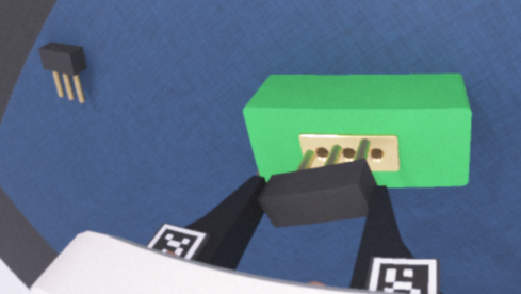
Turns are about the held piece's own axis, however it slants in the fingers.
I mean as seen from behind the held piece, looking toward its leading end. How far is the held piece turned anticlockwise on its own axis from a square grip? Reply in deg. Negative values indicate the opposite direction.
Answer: 16

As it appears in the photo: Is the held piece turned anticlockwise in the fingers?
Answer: Yes

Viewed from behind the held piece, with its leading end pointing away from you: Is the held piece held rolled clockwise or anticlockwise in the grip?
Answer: Anticlockwise
